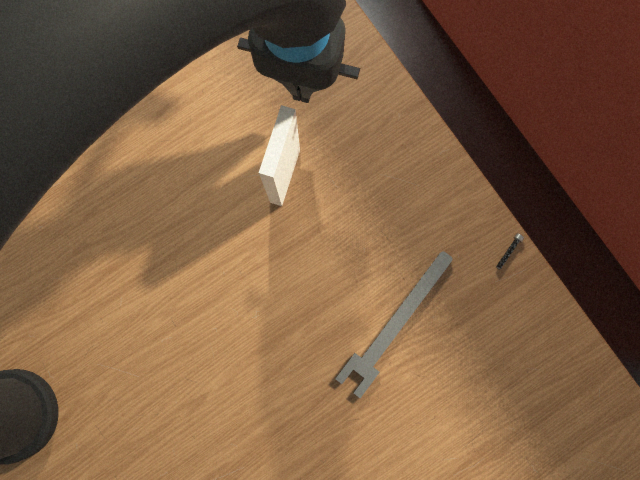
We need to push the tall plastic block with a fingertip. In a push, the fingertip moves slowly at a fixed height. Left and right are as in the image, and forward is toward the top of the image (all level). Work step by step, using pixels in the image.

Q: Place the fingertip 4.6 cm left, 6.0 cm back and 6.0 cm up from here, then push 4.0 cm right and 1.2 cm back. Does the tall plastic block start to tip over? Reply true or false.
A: Center of mass: [281, 160]
Path: [247, 137] to [292, 151]
The push is 11.1 cm up, and the edge of the base is 0.7 cm past the center of mass.
Tipping takes table friction over about 0.1, and most tables have more.
Answer: true
